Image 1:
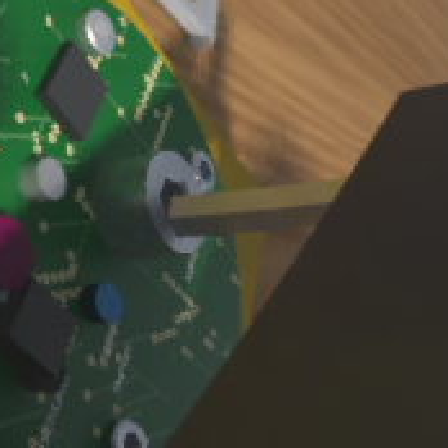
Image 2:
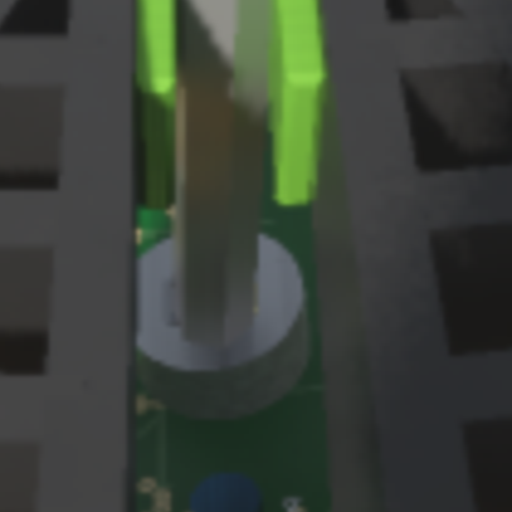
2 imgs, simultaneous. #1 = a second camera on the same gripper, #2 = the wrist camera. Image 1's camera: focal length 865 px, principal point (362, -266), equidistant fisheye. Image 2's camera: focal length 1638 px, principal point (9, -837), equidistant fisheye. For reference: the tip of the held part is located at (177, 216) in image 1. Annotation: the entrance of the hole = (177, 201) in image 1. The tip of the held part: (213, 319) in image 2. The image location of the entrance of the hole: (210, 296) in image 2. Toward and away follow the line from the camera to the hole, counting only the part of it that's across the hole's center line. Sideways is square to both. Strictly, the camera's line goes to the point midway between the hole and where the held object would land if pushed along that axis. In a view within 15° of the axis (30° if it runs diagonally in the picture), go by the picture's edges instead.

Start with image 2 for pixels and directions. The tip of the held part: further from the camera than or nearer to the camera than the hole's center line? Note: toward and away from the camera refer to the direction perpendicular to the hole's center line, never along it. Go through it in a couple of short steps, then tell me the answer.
Image 2: leading end at (213, 319), hole at (210, 296)
Image 1: leading end at (177, 216), hole at (177, 201)
Let g be the gap along the axis, d the offset away from image 2's camera, and s the offset to the right in image 2
s ≈ -0.2 mm
In image 2 it looks -1.8 mm out along the axis: 0.54 g + 0.84 d = -1.8
In image 1 it looks -0.5 mm out along the axis: 0.86 g + 0.31 d + 0.41 s = -0.5
Solving: g = 0.4 mm, d = -2.4 mm
Answer: Nearer
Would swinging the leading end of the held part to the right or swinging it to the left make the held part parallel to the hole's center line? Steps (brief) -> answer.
Leading end at (213, 319)
30 mm back along its center line: (219, 72)
If it were straight, that would be at (156, 73)
The difference has a component of 61.7 px to the right
At about 16.66 px/mm, that's 61.7 / 16.66 = 3.7 mm
Its tail end leans asin(3.7 / 30) = 7° that way, so its leading end points to the left
Answer: Right
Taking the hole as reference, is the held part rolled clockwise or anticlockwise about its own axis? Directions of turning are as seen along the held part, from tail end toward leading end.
Anticlockwise
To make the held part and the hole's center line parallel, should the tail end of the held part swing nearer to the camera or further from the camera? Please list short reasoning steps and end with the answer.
If it were straight, the held part would be seen about 32° from end-on
It's seen about 31° from end-on
Its tail end leans 32 - 31 = 1° nearer to the camera, so its leading end points further from the camera
Answer: Further
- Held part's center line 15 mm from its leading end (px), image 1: (294, 206)
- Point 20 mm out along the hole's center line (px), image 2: (175, 143)
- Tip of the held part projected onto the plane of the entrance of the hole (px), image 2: (213, 322)
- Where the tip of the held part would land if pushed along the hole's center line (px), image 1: (174, 217)
